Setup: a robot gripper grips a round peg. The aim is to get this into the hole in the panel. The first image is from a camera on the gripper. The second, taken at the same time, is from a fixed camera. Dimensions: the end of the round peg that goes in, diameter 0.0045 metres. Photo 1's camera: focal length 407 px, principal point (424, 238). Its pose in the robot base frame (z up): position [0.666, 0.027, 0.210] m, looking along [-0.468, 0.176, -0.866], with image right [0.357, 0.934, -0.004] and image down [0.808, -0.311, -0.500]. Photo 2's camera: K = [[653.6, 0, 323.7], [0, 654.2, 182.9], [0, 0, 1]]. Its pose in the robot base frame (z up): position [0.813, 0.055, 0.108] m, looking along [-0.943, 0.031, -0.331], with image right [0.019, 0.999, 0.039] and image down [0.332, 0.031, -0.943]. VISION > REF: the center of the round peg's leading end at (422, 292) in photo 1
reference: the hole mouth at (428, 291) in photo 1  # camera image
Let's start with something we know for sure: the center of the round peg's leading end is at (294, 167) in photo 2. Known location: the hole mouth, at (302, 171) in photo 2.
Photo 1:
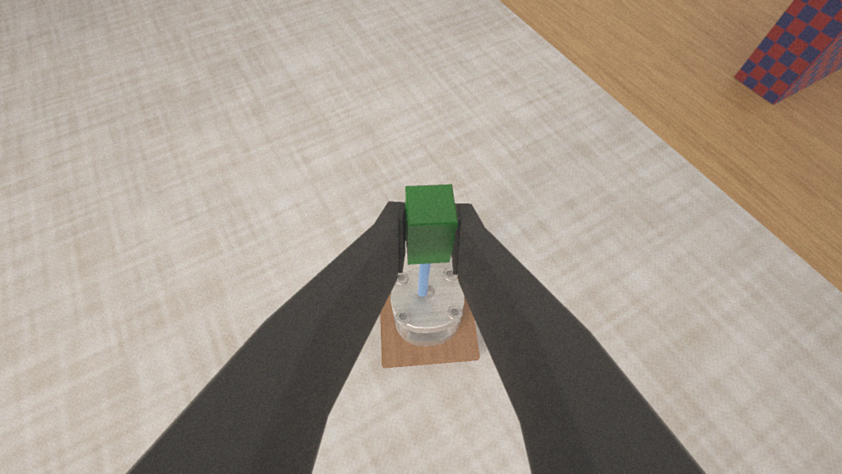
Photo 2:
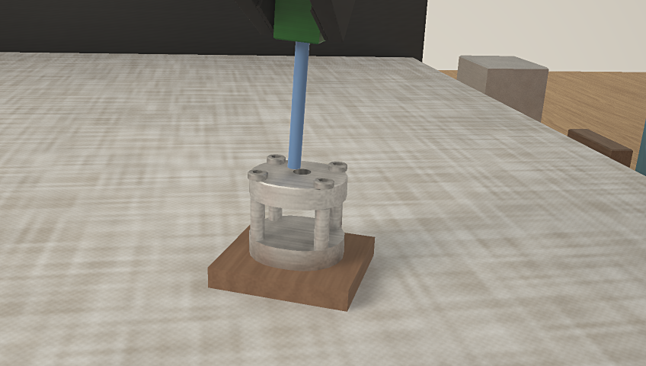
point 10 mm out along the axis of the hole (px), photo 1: (428, 282)
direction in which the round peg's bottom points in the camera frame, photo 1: [-0.04, 0.50, 0.87]
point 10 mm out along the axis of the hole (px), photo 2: (303, 143)
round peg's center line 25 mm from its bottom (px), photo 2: (299, 95)
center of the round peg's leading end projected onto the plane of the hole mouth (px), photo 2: (294, 171)
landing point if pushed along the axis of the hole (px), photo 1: (422, 293)
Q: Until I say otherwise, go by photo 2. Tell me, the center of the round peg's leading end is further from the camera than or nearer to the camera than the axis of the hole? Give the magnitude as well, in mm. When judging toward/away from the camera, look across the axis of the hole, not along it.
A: 0.1 mm further
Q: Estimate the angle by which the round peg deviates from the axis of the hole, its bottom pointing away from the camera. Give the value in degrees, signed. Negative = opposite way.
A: 1.1
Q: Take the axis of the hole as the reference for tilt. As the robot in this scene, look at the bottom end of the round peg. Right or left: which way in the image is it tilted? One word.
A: left
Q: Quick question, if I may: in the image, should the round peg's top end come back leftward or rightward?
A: It should come back 2.3° leftward.
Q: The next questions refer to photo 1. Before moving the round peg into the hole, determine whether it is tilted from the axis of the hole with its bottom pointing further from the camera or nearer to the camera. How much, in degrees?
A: 0.2° further
